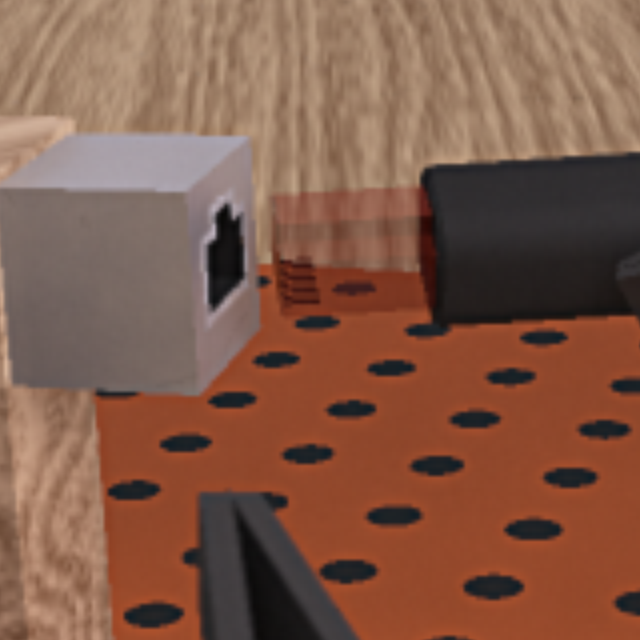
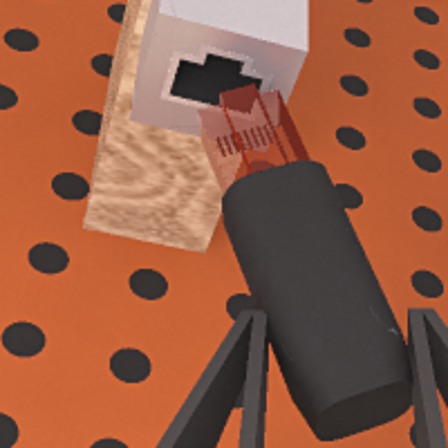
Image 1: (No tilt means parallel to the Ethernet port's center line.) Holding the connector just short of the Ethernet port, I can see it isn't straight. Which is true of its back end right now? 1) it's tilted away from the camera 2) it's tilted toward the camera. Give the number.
1
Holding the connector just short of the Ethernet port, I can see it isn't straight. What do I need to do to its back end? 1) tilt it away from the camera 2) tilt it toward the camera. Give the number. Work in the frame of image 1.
2
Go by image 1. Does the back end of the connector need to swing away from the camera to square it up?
No
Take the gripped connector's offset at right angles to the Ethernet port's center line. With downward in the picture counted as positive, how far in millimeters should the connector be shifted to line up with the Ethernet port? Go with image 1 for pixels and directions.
+0.8 mm
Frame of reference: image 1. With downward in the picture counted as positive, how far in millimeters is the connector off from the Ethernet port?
-0.8 mm
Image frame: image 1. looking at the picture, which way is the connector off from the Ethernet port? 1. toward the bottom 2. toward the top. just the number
2
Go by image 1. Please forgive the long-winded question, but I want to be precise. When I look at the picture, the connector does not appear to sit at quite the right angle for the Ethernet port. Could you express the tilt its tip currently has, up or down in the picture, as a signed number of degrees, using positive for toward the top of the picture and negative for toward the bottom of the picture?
-5°
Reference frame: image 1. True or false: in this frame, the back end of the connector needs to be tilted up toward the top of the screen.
False
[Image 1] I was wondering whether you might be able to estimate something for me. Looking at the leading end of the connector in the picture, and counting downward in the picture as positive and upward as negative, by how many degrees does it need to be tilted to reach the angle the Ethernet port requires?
-5°
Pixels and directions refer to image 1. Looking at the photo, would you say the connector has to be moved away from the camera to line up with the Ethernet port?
No
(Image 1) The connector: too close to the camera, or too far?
Too far
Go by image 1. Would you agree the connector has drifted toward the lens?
No
